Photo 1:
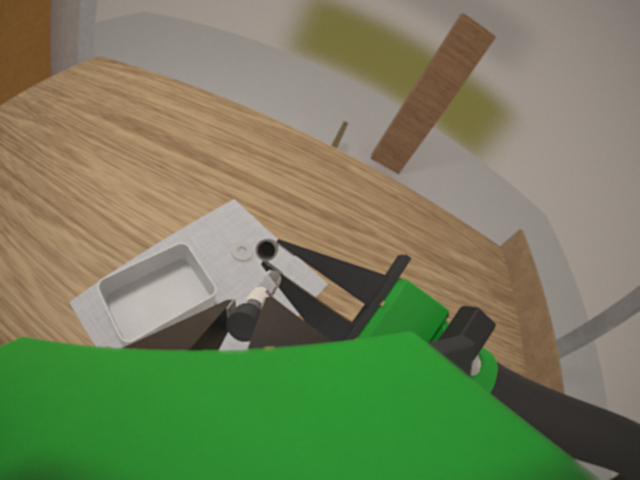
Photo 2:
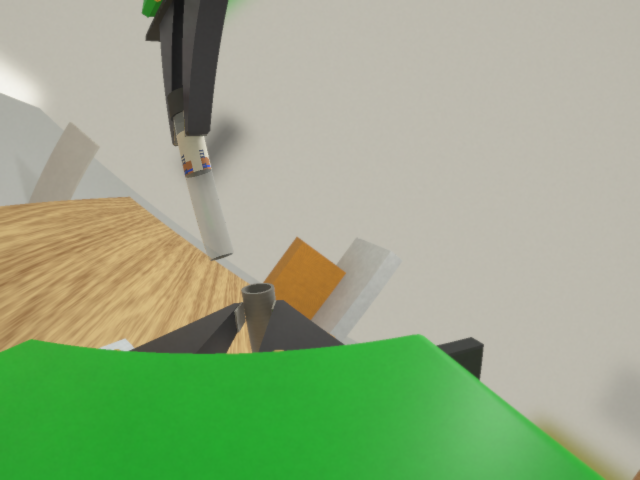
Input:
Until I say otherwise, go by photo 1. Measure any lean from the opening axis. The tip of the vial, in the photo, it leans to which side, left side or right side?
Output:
right
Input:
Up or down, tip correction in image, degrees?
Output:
Down 8°
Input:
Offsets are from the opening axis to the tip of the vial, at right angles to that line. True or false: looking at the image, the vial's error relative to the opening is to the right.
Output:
True
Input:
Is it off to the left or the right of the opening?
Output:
right
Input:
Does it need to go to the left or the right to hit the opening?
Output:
left
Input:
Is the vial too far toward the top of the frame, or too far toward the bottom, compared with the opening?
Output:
Too far toward the bottom
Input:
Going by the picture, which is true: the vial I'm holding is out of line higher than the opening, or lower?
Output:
lower
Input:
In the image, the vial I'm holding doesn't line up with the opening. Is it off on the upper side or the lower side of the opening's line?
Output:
lower
